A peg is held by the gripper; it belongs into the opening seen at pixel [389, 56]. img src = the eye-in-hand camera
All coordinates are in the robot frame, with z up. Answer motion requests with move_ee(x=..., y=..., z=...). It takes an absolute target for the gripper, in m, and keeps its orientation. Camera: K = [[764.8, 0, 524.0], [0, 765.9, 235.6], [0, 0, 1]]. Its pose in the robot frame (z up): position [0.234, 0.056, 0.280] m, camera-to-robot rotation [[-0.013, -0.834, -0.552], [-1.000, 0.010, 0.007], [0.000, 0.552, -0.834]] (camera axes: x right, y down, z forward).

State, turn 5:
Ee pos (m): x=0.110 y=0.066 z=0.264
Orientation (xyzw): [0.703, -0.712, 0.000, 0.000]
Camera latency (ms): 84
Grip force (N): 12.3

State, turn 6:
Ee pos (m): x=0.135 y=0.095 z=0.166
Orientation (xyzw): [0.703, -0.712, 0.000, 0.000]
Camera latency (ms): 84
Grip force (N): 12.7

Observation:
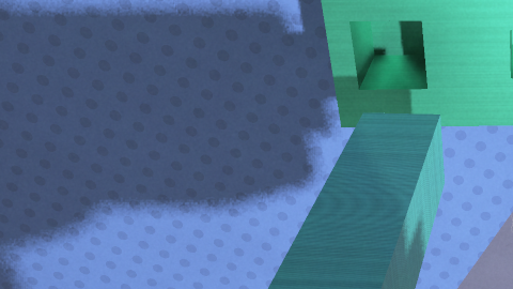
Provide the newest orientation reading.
[0.703, -0.712, 0.000, 0.000]
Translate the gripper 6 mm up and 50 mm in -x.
move_ee(x=0.085, y=0.095, z=0.172)
